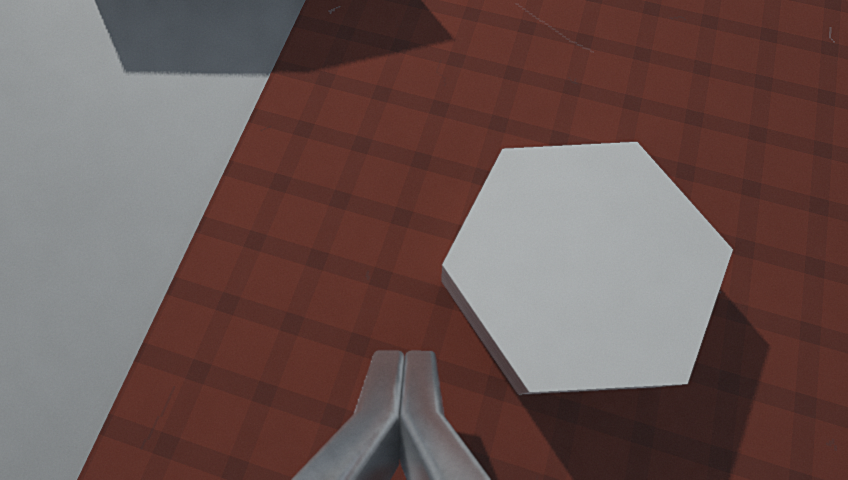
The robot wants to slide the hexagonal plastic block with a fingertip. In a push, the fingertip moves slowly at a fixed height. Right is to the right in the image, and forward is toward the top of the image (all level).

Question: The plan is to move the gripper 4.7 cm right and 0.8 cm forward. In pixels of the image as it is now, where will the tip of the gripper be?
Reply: (568, 350)

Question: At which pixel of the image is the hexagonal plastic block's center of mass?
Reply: (578, 266)

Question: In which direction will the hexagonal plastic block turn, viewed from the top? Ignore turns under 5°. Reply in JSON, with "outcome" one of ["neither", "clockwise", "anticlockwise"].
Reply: {"outcome": "anticlockwise"}
